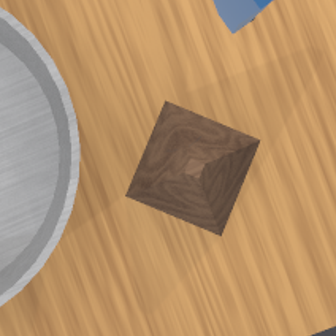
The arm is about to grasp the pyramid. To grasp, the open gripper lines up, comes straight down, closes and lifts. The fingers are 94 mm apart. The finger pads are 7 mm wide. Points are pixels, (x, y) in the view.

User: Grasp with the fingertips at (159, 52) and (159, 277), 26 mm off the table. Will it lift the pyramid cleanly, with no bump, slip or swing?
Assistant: No.
